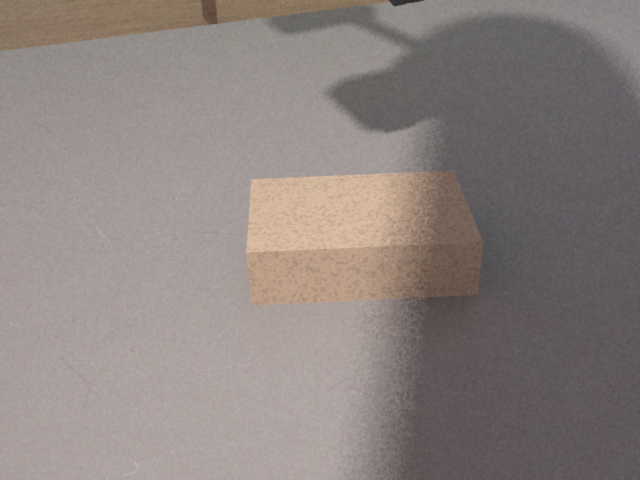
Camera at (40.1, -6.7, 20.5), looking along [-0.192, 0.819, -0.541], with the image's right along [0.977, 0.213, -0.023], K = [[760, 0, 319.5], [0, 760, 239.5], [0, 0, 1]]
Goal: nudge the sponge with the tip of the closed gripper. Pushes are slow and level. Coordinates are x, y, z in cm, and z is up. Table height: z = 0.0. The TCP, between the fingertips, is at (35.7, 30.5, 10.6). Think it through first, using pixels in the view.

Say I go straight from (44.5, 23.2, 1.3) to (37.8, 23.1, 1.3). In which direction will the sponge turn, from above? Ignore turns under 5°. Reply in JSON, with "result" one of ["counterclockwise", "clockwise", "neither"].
Center of mass: (358, 234)
Path: (567, 255) to (418, 241)
The line of the push goes through the center of mass.
That leaves almost no lever to turn it.
Answer: {"result": "neither"}
